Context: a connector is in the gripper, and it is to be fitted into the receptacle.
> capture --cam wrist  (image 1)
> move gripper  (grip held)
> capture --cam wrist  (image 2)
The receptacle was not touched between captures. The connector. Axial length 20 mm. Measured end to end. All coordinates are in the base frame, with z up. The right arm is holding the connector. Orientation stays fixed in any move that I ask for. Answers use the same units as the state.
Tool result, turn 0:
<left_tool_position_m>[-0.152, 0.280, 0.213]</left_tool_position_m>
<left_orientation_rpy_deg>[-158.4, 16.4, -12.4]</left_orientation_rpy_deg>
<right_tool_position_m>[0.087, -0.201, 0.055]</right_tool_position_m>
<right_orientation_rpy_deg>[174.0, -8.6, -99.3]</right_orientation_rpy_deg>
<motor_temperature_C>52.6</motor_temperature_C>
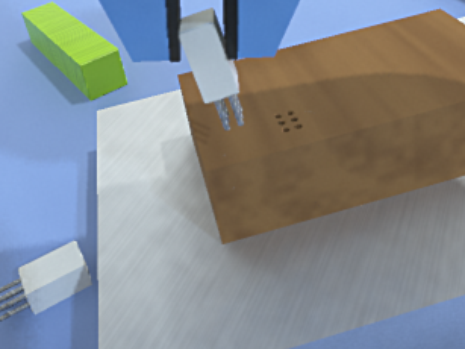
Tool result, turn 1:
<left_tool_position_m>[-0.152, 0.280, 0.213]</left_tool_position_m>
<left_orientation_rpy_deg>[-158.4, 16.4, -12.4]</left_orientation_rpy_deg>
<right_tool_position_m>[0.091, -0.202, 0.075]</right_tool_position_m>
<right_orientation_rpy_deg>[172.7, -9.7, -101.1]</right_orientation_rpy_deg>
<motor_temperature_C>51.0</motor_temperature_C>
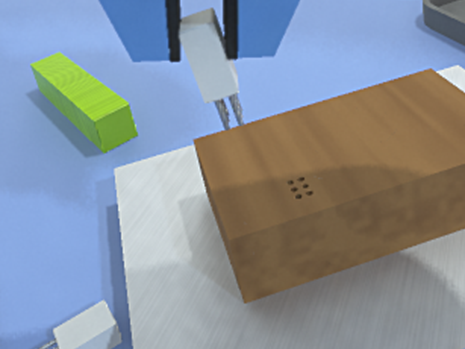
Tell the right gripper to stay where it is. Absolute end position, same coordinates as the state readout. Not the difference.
[0.091, -0.202, 0.075]
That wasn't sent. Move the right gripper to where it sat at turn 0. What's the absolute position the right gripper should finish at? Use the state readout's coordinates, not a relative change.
[0.087, -0.201, 0.055]
